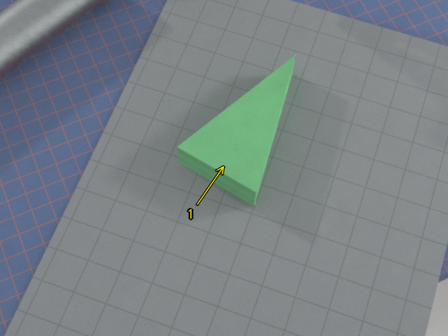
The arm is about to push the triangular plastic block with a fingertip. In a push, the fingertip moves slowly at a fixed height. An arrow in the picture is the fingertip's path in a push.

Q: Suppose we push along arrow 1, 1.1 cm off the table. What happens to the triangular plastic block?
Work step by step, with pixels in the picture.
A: The push goes from [197, 204] to [223, 166].
In the picture, it goes mostly up.
The center of mass is at [243, 137].
The push's line passes through the center of mass.
Pushing up, through the center of mass, slides it with almost no turn.
Answer: It slides along with almost no turn.
